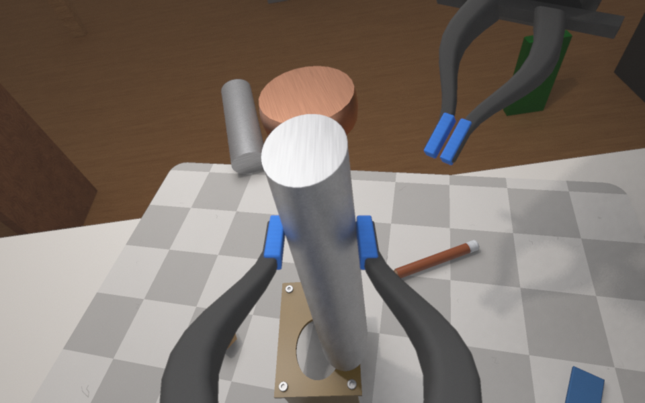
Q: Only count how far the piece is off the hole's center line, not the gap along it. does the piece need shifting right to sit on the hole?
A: no
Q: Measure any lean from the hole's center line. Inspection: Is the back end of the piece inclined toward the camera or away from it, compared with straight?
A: The back end is inclined 5° away from the camera.
